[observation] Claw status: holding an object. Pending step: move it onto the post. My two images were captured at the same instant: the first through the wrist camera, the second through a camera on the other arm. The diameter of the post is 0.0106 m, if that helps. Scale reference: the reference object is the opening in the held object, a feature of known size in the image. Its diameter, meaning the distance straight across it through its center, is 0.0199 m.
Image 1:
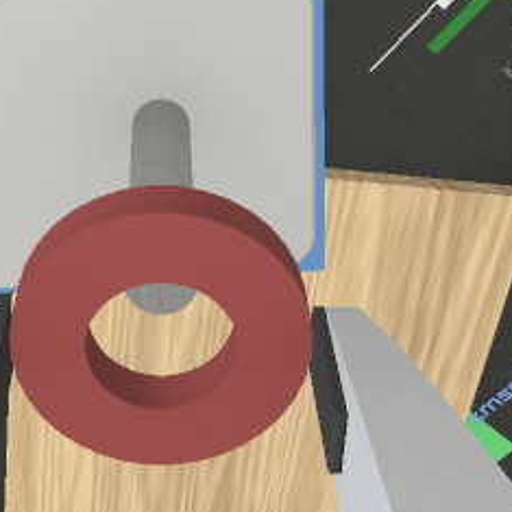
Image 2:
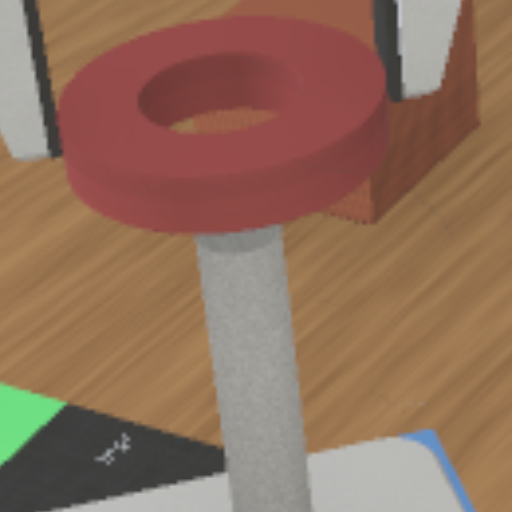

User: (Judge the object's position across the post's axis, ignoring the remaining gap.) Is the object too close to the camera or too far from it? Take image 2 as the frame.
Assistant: Too far
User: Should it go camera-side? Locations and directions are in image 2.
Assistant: Yes.
